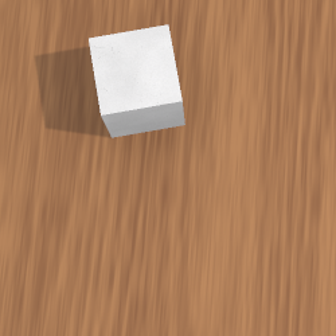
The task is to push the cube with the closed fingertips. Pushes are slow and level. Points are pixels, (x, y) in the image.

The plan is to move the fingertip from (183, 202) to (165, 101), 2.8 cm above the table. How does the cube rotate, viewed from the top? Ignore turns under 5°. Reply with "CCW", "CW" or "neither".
CCW
